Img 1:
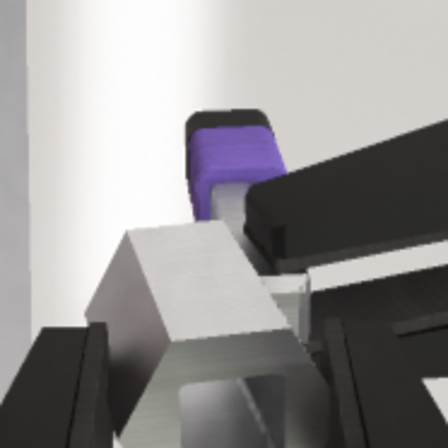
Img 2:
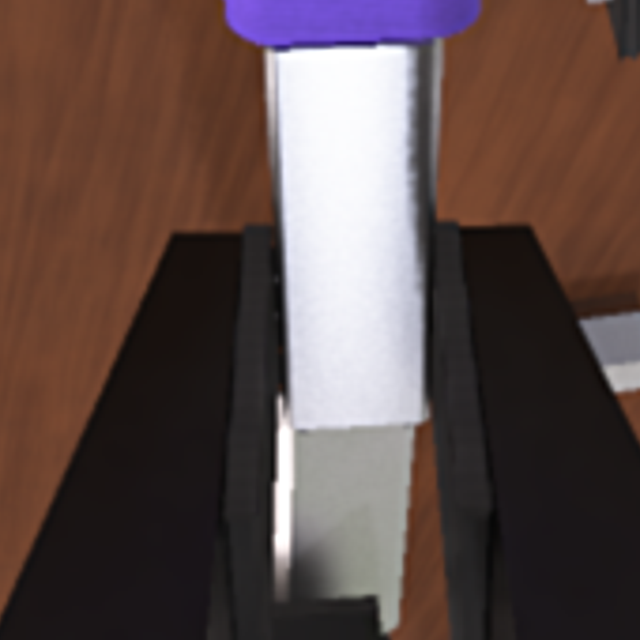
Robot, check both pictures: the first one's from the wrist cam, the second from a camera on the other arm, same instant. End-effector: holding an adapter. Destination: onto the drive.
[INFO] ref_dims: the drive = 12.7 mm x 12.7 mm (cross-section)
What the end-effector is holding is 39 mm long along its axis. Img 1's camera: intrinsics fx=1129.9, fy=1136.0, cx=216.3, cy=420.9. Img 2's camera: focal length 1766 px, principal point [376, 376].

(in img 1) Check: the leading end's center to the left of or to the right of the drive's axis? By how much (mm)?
Left, 14 mm

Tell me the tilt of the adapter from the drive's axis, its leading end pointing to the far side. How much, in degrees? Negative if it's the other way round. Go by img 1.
2

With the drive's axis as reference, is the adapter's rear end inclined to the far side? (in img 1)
No

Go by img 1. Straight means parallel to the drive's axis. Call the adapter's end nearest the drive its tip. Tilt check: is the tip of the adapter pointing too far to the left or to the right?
left

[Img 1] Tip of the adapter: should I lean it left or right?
Right.

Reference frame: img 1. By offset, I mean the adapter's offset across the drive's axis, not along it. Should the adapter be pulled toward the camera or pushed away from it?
pushed

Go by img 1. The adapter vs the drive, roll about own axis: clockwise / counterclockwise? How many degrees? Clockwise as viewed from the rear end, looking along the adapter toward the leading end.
0 degrees
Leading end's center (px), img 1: [177, 301]
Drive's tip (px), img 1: [271, 318]
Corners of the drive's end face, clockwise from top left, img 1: [238, 289], [305, 286], [303, 345], [238, 349]
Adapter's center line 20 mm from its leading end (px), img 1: [203, 359]
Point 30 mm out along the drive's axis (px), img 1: [299, 422]
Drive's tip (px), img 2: [352, 388]
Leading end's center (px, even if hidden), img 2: [286, 303]
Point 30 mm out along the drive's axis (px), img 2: [354, 587]
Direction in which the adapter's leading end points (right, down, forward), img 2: [0.05, -0.77, -0.63]
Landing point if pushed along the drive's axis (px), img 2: [285, 278]
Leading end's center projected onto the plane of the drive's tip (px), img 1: [176, 292]

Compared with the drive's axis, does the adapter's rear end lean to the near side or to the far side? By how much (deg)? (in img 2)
Near side, 7 degrees

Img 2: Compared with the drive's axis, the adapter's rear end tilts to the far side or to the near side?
Near side
